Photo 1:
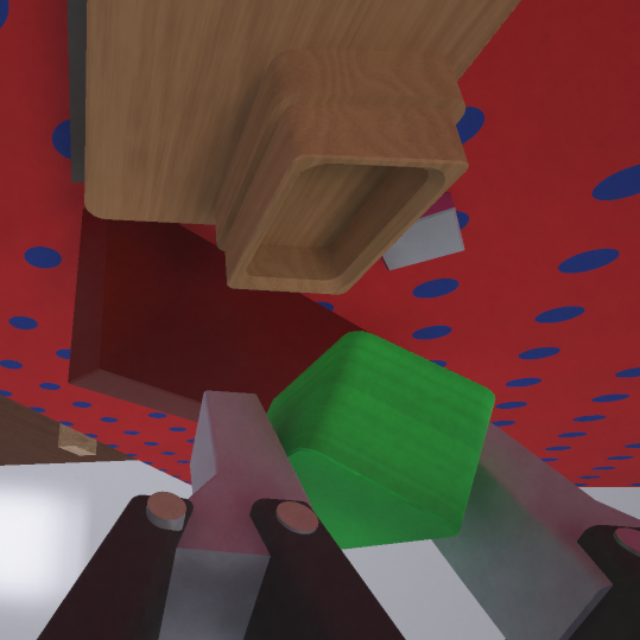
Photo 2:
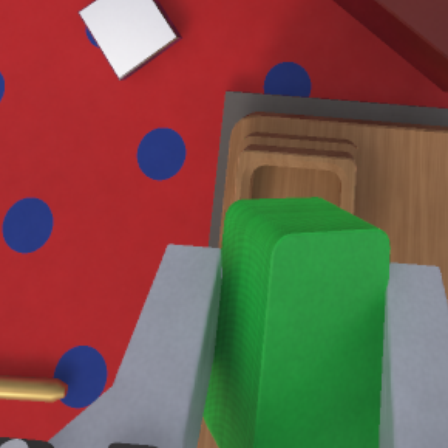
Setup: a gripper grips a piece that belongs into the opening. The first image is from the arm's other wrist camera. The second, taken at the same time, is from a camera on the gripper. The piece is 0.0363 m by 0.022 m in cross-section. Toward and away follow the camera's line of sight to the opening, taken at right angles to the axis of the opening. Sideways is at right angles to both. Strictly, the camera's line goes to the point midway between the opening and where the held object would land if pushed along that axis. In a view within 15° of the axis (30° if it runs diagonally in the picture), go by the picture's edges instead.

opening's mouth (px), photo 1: (324, 238)
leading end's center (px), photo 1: (362, 400)
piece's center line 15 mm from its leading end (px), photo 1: (334, 470)
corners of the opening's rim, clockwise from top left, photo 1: (307, 171), (440, 177), (336, 287), (242, 282)
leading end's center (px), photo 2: (270, 304)
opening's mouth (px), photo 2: (290, 252)
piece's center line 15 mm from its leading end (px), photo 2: (306, 340)
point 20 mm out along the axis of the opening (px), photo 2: (286, 279)
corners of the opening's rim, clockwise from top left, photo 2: (251, 165), (342, 172), (332, 347), (234, 338)
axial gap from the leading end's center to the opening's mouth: 35.4 mm
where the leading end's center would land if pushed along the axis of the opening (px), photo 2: (280, 251)
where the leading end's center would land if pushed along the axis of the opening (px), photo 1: (335, 239)
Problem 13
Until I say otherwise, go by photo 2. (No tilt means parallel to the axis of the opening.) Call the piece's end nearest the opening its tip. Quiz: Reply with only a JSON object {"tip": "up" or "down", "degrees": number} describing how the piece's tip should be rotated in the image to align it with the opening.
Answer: {"tip": "down", "degrees": 4}
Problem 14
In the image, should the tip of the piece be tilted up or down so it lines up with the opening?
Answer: down
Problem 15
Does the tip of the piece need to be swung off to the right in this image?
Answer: Yes.
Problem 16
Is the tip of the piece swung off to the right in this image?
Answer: No.
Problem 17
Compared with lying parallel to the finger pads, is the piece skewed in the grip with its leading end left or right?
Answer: left
